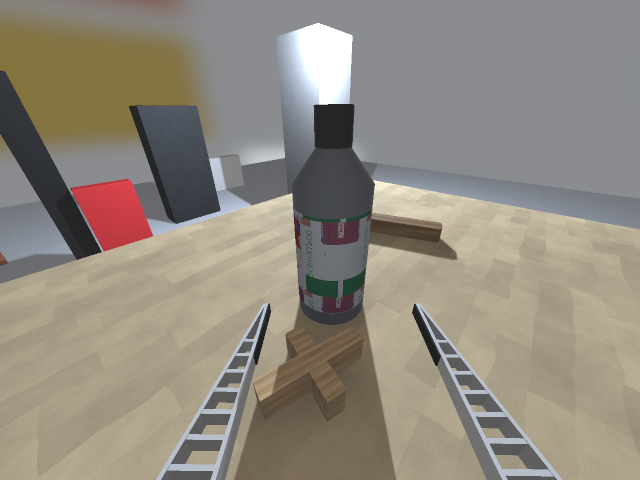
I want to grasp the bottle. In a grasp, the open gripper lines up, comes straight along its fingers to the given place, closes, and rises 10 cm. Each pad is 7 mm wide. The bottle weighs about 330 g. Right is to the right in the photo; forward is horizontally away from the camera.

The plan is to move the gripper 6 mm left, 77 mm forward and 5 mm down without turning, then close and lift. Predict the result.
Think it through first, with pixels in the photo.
Open fingertips: (281, 247) and (374, 247)
Their height above the table: 68 mm
Way in: clear.
The fingers overlap it by 26 mm from their tips.
Width at the pads: 63 mm
Once gripped, the pads press on it about 10° from head-on.
Weight: about 330 g
Center of mass: (331, 239)
The pads can hold that.
Answer: It's held firmly, and lifts cleanly.

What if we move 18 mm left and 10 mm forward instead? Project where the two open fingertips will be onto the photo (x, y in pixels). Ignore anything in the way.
(244, 296) and (378, 296)

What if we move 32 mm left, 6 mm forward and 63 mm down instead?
(238, 364) and (350, 365)

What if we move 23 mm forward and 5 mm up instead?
(276, 276) and (401, 276)

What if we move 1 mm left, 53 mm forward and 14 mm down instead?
(283, 272) and (385, 272)

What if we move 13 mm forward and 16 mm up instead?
(271, 271) and (410, 271)

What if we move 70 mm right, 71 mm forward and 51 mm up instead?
(374, 186) and (486, 186)

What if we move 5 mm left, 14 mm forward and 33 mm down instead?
(272, 327) and (390, 328)

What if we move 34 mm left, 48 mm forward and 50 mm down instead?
(248, 310) and (343, 310)
